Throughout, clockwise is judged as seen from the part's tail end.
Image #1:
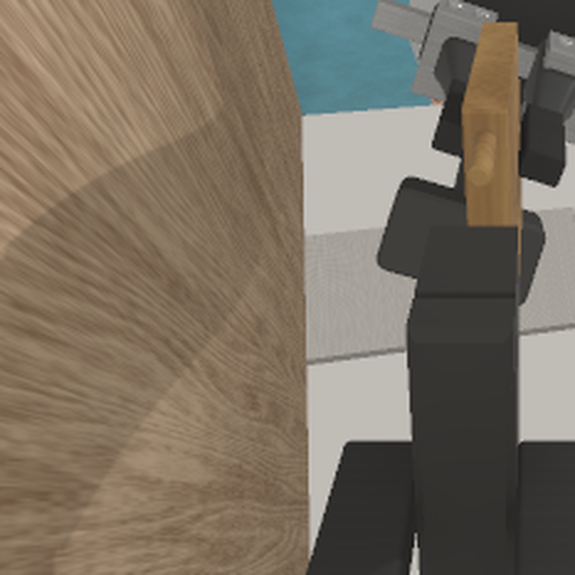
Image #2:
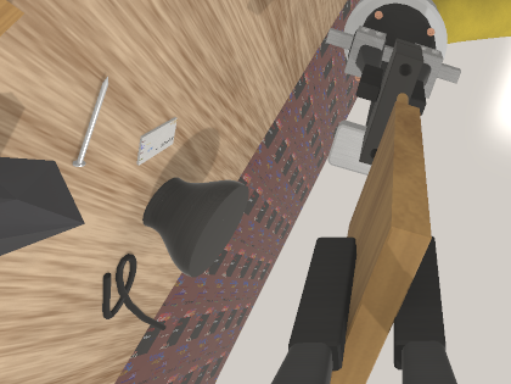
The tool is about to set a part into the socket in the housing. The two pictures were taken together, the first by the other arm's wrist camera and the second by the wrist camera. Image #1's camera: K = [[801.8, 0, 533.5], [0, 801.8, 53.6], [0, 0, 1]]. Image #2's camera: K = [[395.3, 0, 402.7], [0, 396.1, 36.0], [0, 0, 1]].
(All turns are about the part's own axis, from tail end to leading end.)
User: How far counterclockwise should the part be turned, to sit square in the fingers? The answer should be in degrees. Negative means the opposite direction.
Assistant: +20
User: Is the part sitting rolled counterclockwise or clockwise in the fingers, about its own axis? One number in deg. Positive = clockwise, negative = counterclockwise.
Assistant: +20
